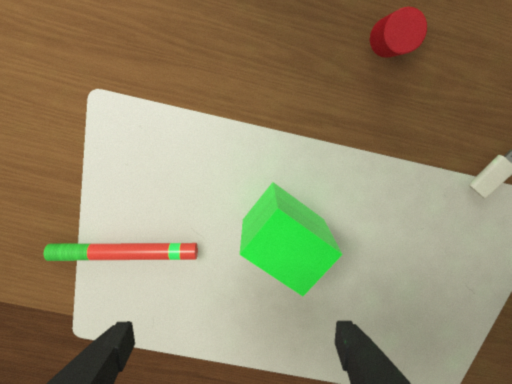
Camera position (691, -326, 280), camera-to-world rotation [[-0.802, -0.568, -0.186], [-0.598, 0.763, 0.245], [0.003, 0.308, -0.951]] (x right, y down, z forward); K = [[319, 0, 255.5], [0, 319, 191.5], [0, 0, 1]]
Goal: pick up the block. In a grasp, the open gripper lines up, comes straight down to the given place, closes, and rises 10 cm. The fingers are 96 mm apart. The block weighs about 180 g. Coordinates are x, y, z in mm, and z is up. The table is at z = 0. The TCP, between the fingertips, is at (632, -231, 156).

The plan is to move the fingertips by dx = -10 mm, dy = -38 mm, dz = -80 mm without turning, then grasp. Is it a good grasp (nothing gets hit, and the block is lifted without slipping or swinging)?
No

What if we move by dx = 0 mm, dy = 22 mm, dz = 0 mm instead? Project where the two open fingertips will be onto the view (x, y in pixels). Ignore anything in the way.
(111, 362) and (305, 361)

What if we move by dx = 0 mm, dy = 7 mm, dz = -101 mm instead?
(176, 244) and (298, 244)

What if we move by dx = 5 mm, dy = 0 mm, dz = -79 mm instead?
(168, 248) and (303, 247)

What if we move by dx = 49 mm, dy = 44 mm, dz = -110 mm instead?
(103, 240) and (221, 239)

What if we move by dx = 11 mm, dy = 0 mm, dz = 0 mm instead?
(114, 321) and (317, 320)

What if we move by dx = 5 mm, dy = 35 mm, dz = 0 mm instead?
(91, 374) and (282, 373)

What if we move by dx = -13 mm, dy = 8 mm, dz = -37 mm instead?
(169, 307) and (328, 307)
